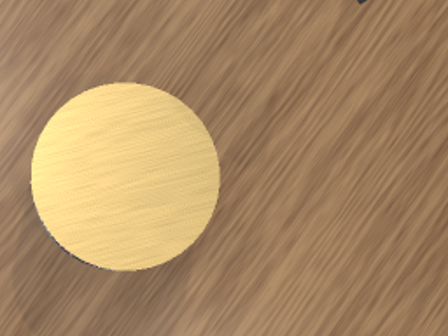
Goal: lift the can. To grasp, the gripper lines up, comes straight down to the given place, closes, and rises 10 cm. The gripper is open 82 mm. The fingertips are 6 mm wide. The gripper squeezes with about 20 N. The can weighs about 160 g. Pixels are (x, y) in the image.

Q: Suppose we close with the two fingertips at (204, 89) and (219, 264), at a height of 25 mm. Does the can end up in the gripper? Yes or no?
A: No
